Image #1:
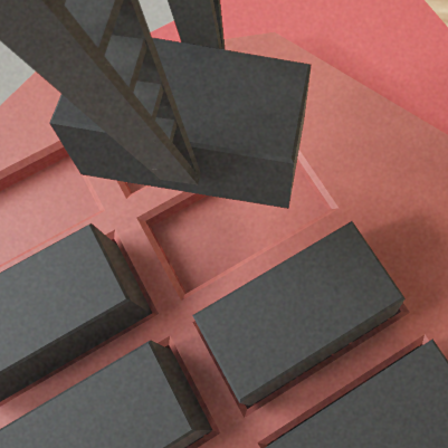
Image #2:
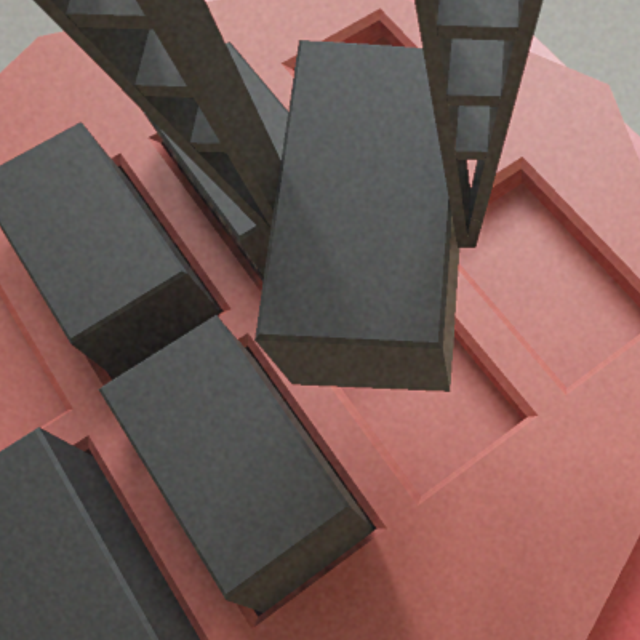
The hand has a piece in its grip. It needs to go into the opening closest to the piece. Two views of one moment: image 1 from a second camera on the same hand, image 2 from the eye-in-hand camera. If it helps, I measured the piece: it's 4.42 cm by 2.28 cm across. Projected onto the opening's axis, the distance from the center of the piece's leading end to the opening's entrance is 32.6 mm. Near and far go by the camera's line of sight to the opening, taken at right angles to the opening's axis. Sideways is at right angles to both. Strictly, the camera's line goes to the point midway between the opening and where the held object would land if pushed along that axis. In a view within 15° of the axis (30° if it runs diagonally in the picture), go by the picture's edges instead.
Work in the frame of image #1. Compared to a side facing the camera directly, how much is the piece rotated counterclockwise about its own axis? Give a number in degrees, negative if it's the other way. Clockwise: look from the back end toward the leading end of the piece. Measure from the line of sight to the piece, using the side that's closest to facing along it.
-22
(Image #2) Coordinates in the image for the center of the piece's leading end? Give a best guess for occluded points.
x=385, y=252
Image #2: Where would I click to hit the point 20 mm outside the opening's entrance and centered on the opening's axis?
x=383, y=315
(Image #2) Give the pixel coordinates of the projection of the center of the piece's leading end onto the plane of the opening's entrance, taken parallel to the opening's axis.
x=418, y=341
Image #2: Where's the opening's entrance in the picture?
x=403, y=363
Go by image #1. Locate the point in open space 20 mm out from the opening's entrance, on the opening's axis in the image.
x=225, y=183
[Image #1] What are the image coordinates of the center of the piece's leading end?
x=197, y=147
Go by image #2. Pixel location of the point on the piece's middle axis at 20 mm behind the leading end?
x=366, y=184
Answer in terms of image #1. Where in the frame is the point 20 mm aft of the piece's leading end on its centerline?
x=186, y=91
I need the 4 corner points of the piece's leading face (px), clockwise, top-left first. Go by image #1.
x=114, y=91, x=301, y=123, x=286, y=207, x=85, y=174
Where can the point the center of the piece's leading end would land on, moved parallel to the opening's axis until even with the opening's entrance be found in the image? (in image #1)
x=223, y=202
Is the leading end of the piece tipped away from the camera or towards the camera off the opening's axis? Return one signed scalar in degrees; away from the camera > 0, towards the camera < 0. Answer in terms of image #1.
-1
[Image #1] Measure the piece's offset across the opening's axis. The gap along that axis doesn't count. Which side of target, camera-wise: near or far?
Far.
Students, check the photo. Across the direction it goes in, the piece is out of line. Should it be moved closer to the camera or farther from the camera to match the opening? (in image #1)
Closer
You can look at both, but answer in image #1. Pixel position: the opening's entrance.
x=237, y=213
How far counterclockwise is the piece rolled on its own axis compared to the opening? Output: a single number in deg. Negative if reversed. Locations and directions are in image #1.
-40
